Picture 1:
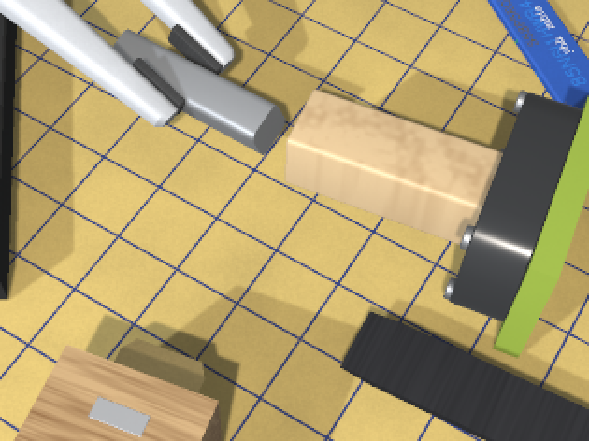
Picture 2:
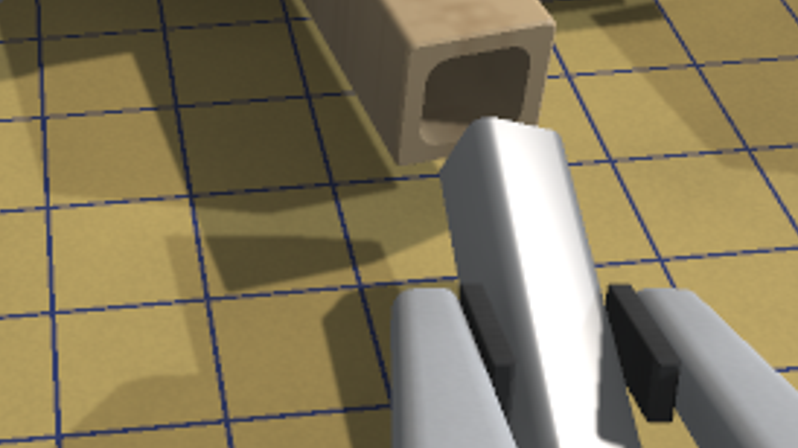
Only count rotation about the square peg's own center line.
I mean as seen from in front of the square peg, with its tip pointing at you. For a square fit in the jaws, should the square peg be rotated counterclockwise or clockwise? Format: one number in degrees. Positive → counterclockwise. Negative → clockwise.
-18
